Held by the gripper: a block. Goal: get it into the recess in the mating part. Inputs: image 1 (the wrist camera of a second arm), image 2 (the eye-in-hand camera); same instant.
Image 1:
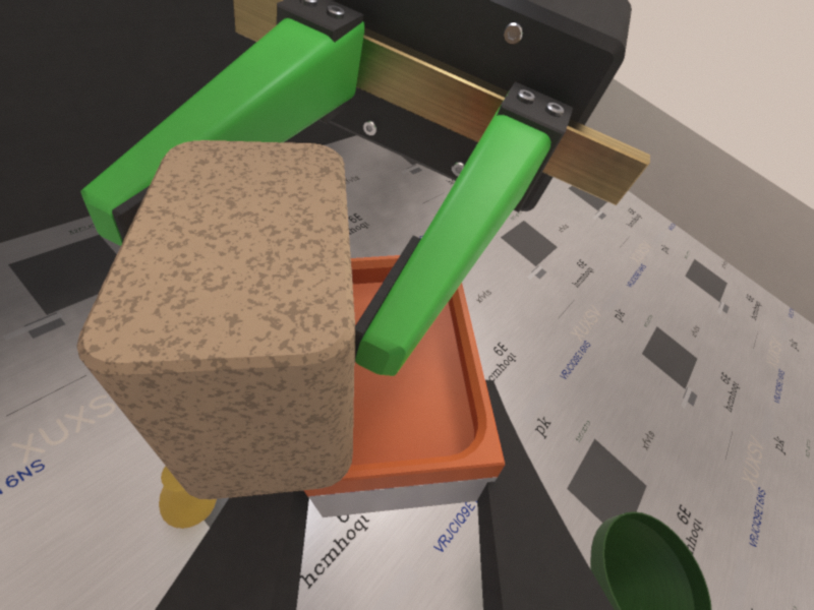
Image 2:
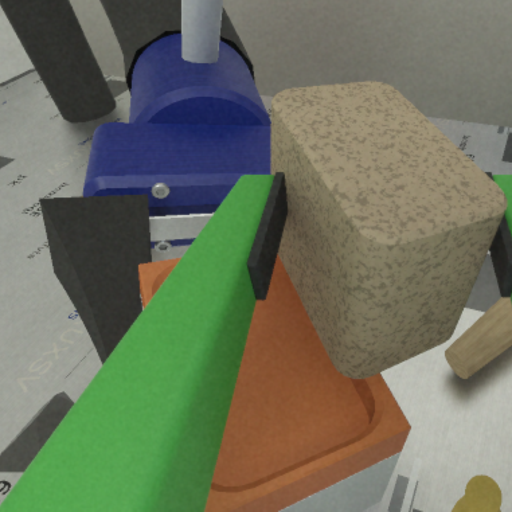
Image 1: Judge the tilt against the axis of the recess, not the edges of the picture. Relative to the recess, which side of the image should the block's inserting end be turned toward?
Right
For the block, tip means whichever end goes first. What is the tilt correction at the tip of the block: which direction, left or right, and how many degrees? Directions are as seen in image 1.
Right, 6°
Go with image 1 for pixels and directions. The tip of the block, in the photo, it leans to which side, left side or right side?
left
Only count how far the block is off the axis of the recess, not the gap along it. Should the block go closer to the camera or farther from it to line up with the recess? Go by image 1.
Farther
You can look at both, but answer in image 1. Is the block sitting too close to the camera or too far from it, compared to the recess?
Too close
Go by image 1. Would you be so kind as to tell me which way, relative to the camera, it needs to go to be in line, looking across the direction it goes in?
Away from the camera
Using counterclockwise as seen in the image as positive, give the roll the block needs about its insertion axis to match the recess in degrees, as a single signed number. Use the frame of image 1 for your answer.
-2
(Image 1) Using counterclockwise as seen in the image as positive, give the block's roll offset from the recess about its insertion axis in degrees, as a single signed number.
2
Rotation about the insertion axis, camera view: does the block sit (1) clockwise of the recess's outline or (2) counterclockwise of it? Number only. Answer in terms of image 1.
2
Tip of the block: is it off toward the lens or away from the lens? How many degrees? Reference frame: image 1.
Toward the lens, 3°
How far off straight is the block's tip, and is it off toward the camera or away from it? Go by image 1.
3°, toward the camera
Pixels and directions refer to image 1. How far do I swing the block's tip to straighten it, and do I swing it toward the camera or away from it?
3°, away from the camera
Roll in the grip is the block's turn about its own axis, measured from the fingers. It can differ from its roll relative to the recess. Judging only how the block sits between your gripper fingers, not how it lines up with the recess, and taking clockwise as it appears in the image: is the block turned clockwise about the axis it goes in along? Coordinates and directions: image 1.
No
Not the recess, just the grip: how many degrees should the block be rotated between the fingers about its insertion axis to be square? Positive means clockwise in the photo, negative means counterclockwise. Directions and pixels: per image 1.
29°
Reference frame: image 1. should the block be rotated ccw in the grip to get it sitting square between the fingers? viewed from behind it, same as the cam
no
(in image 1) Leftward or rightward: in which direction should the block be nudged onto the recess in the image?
Rightward
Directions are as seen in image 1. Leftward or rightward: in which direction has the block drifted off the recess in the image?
Leftward
